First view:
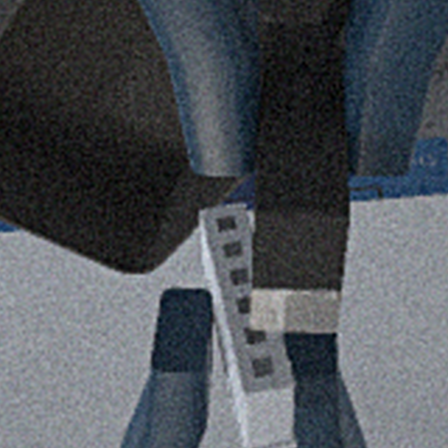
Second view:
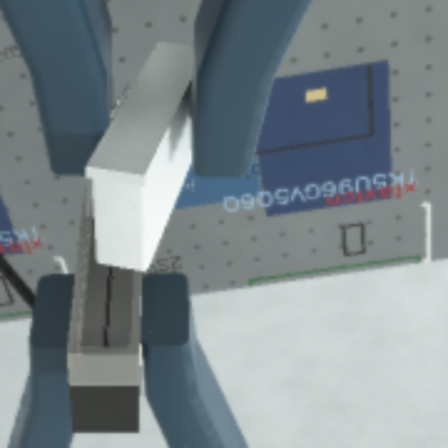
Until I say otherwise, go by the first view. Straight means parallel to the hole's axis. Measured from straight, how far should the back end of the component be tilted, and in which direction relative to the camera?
5°, toward the camera

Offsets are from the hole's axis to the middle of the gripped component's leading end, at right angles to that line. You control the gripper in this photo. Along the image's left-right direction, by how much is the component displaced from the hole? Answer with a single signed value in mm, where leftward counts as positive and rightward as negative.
+8.1 mm

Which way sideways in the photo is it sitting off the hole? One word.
left
